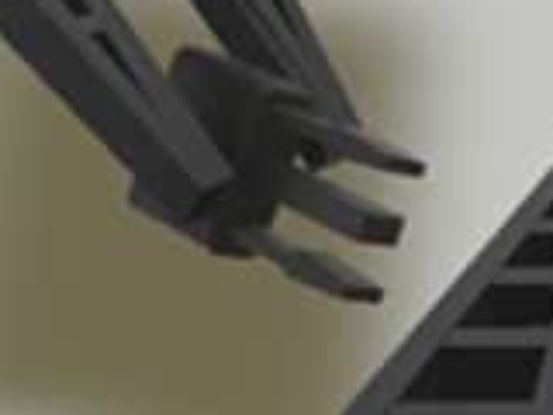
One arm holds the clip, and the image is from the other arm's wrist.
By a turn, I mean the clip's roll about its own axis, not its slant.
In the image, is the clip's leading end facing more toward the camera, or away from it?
Toward
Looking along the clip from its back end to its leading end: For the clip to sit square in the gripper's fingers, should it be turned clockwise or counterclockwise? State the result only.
Clockwise
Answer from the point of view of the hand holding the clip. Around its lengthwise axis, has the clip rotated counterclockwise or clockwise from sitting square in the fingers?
Counterclockwise
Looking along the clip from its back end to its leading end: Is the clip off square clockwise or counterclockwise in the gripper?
Counterclockwise
